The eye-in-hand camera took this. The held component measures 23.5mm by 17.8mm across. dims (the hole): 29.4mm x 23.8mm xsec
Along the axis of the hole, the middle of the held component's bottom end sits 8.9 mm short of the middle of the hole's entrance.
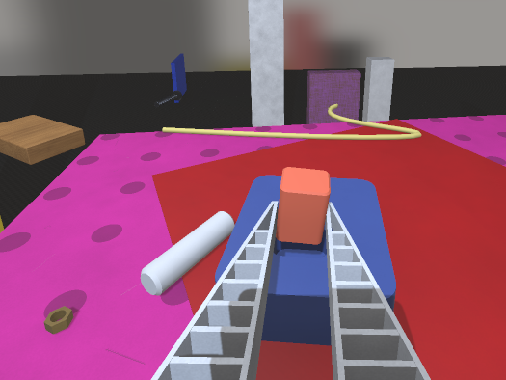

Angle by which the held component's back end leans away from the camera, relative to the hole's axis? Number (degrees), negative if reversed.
-10
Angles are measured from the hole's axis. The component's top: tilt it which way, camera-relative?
Away from the camera.
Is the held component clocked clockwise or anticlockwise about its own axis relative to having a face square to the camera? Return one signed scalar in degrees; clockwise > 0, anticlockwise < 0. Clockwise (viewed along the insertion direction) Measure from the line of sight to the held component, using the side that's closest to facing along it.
-4
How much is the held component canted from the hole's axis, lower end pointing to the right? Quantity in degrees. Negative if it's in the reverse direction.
-5
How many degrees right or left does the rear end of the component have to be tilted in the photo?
5° left.
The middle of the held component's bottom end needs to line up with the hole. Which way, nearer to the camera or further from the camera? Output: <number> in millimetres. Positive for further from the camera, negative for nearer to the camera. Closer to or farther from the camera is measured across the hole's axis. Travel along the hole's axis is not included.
3.9
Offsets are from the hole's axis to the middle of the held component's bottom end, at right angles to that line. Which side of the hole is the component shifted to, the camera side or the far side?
The camera side, 3.9 mm.
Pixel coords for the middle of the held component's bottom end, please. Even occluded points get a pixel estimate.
(299, 229)
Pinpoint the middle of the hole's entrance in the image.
(300, 238)
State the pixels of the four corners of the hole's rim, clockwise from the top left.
(277, 223), (328, 225), (327, 256), (270, 253)
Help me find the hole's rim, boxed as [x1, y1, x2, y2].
[270, 223, 328, 256]
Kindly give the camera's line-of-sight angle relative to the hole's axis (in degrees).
50 degrees
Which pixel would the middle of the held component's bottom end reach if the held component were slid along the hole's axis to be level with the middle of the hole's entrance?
(299, 243)
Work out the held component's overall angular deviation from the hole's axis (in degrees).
11 degrees
